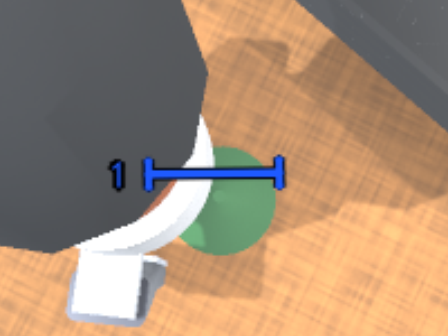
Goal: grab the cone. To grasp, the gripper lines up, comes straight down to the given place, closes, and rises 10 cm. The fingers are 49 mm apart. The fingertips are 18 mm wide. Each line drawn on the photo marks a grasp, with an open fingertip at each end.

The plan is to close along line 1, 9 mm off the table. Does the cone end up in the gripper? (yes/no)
no
